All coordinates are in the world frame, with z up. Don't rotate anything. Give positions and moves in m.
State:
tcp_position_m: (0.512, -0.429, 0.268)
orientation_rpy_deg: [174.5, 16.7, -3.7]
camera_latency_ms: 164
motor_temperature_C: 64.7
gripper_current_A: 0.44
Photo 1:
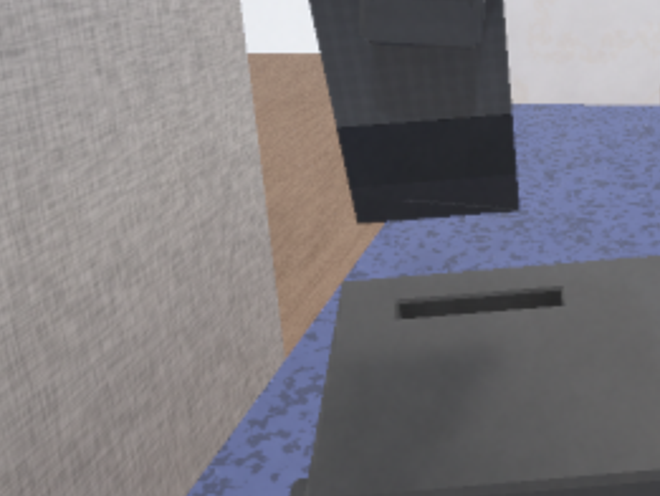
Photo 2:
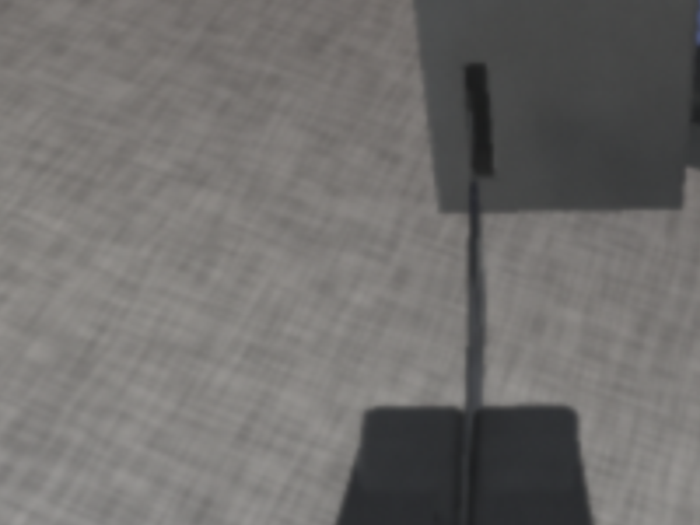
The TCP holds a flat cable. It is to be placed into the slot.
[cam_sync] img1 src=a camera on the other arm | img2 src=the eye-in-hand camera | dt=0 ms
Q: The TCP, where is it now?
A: (0.512, -0.429, 0.268)
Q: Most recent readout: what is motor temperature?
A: 64.7 C
